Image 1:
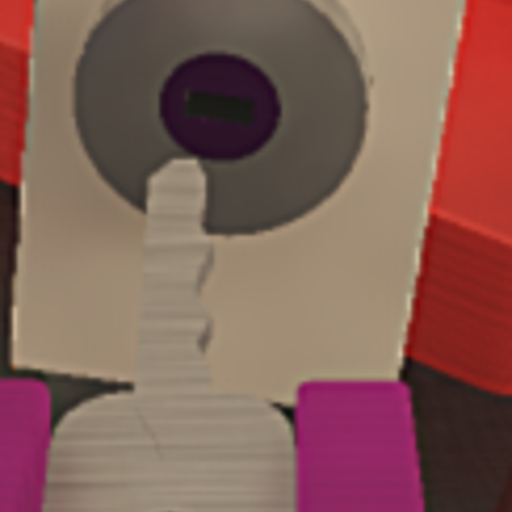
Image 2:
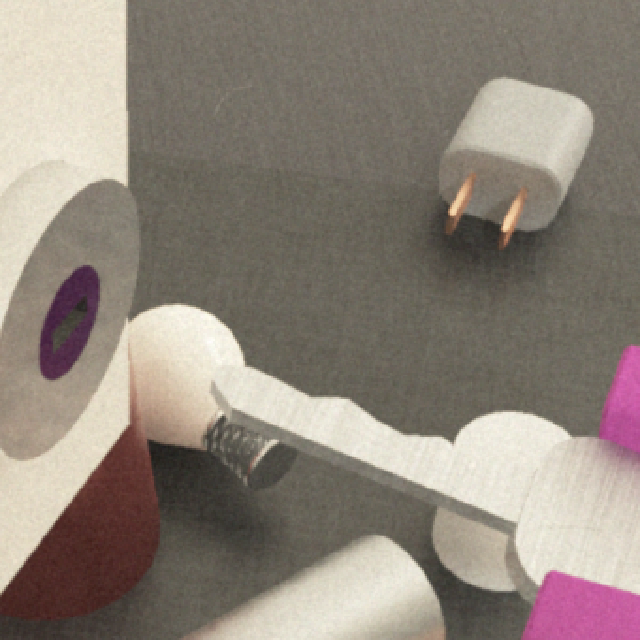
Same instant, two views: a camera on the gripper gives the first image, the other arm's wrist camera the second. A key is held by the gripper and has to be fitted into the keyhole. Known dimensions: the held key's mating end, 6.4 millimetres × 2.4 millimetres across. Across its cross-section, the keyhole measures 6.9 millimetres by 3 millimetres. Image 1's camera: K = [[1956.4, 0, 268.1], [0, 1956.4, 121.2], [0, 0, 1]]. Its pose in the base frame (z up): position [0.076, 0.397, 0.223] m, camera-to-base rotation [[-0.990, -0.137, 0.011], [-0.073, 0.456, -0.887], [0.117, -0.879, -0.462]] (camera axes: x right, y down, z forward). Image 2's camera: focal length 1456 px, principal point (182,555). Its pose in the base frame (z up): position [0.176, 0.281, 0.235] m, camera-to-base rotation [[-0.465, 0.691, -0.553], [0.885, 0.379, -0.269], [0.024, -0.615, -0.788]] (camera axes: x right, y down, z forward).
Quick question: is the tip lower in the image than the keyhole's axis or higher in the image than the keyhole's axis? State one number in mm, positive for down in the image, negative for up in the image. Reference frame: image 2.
0
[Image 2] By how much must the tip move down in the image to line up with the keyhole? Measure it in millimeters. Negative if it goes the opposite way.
0
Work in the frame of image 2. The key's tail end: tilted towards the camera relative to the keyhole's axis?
No
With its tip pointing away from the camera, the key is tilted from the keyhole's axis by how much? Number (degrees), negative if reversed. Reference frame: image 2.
-9
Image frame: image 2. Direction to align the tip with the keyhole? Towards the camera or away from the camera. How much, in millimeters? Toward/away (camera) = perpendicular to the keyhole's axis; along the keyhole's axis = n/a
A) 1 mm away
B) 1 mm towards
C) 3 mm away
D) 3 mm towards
C
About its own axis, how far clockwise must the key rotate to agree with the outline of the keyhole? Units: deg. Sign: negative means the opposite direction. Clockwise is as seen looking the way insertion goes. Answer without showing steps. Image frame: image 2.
+7
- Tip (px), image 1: (185,169)
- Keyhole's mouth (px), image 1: (219,107)
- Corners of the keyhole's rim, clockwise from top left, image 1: (187,90), (255,99), (252,125), (184,116)
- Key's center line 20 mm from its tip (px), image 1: (179,310)
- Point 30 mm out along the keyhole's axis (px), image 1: (186,262)
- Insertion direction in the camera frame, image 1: [0.07, -0.46, 0.89]
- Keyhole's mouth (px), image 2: (69,323)
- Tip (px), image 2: (214,378)
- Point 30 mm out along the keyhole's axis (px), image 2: (339,428)
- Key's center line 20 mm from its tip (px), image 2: (407,456)
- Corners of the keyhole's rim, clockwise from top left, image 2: (86,292), (87,314), (52,355), (51,333)
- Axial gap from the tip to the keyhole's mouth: 17 mm
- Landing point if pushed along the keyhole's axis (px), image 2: (60,318)
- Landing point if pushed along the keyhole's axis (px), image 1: (204,86)
